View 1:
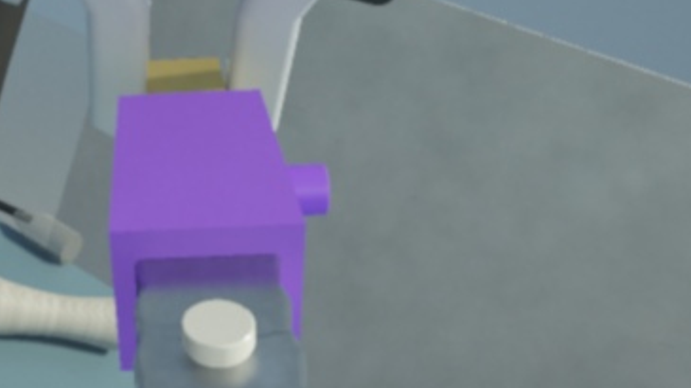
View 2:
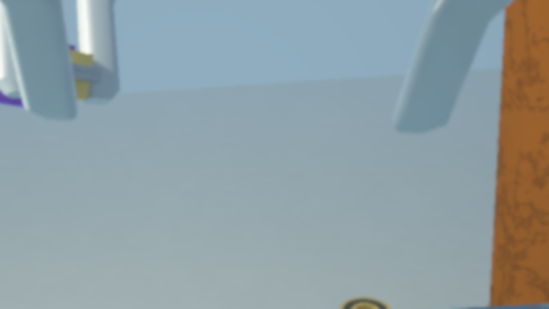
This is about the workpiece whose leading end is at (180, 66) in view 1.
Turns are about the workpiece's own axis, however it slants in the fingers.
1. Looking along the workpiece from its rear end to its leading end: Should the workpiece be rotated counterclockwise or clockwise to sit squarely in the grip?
clockwise
